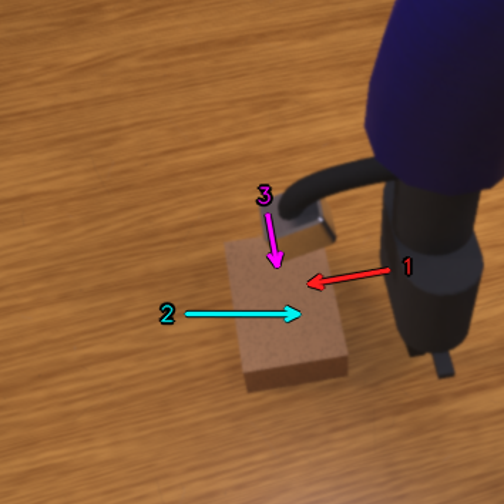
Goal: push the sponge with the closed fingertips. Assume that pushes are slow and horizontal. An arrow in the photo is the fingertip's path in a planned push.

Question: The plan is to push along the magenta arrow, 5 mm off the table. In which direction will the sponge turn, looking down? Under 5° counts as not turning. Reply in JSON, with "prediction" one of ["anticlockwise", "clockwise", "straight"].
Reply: {"prediction": "straight"}
